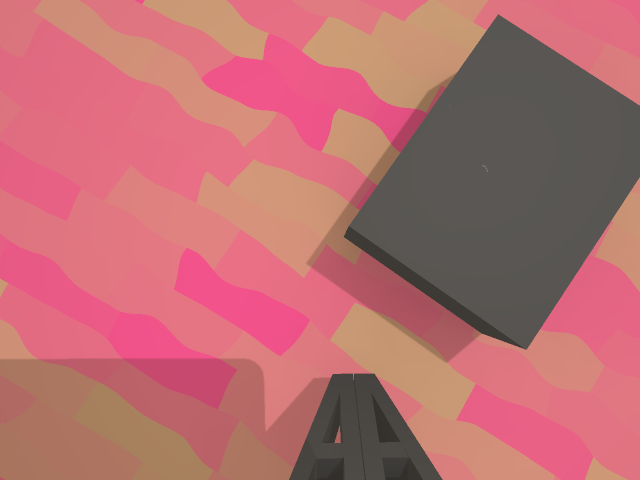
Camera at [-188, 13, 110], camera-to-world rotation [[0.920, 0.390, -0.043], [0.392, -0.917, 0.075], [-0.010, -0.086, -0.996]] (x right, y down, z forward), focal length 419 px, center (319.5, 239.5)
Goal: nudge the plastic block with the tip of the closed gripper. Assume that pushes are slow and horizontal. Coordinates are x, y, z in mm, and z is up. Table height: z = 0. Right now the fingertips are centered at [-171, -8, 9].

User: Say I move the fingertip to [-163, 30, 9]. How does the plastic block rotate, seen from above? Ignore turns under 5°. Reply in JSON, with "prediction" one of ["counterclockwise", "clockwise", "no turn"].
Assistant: {"prediction": "no turn"}

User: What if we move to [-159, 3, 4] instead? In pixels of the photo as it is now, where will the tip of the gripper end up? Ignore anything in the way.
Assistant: [415, 357]

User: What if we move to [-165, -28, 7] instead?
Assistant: [342, 476]
